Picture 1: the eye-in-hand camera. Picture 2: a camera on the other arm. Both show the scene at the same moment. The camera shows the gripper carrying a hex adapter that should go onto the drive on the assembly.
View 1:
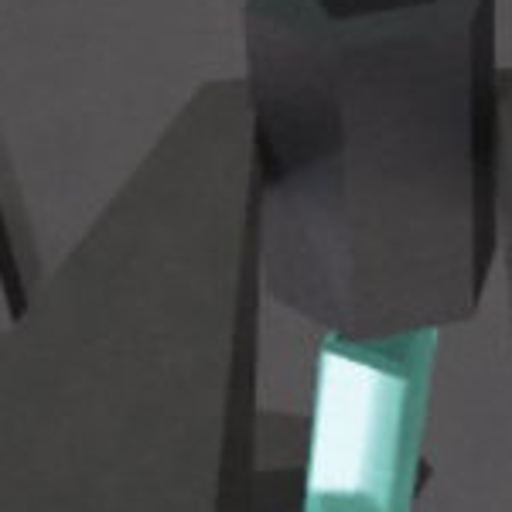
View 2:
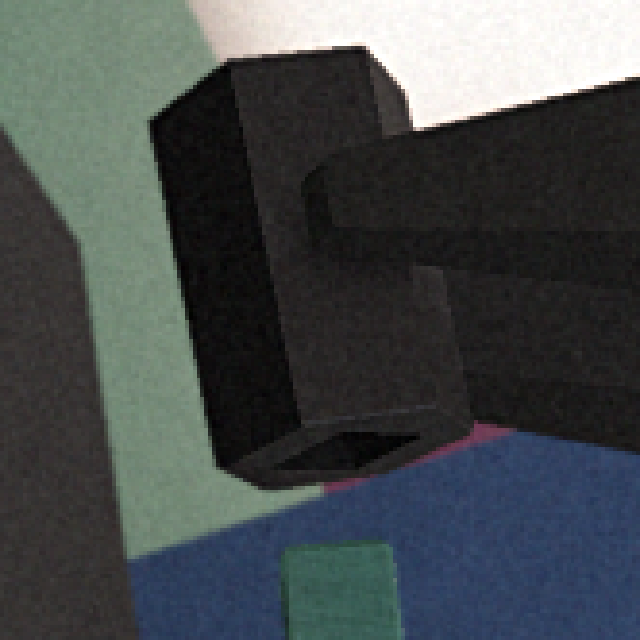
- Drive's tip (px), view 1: (381, 327)
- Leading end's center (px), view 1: (382, 272)
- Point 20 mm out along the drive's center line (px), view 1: (399, 178)
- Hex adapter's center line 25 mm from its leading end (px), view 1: (372, 46)
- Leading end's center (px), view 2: (347, 451)
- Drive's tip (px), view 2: (333, 558)
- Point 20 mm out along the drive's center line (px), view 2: (309, 344)
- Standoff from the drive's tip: 9.6 mm
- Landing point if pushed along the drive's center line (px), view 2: (359, 556)
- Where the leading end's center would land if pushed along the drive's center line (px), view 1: (373, 341)
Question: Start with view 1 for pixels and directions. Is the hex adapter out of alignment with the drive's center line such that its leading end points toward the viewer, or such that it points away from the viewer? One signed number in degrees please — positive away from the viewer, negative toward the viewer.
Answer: -8
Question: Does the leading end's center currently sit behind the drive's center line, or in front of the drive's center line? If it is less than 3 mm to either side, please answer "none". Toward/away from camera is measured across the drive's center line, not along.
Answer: none
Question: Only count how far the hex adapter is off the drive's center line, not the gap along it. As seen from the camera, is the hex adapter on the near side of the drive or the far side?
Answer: near
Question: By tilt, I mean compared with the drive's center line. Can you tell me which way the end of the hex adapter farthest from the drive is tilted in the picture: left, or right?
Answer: Left
